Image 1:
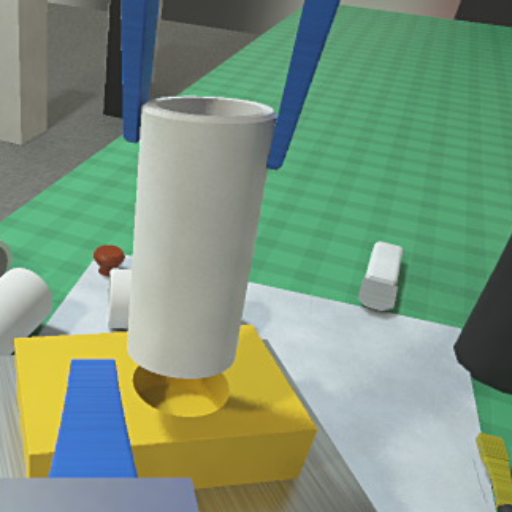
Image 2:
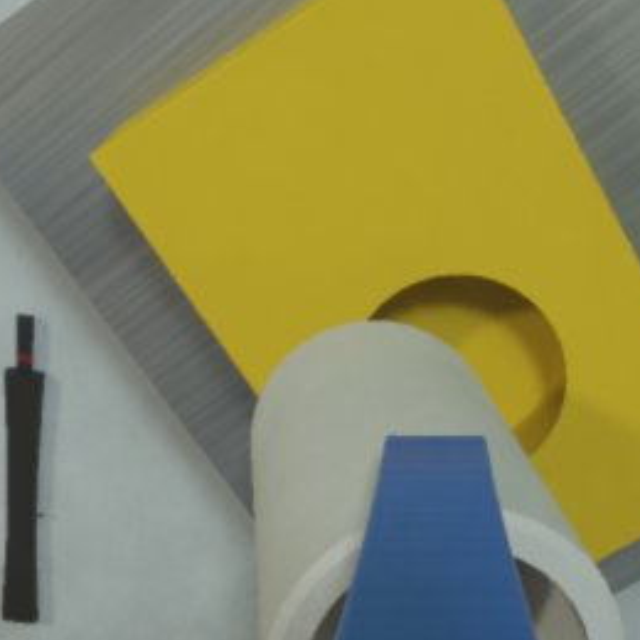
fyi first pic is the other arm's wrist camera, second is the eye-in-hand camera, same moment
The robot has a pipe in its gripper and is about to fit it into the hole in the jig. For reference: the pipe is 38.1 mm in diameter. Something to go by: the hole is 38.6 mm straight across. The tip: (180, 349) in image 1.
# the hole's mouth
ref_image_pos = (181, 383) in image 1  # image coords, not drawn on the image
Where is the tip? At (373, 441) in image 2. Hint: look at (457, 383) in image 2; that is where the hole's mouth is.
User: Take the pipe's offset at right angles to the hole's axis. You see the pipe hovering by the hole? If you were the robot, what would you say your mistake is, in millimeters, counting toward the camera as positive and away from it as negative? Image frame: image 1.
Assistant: +14.1 mm
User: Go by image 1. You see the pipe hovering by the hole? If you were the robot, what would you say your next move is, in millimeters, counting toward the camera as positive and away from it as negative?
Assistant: -14.1 mm
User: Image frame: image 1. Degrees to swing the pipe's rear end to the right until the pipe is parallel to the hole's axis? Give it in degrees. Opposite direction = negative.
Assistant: 3
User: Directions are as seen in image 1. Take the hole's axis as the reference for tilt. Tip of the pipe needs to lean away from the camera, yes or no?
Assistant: Yes
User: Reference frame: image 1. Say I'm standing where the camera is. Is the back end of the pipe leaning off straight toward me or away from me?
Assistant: Away
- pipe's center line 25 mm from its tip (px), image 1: (188, 284)
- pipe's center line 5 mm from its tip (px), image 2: (376, 452)
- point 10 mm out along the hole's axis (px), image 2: (459, 404)
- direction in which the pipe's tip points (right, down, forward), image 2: [-0.14, -0.43, 0.89]
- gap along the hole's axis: 26.8 mm
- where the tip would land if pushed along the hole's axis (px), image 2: (374, 383)
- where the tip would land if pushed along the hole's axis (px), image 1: (170, 405)
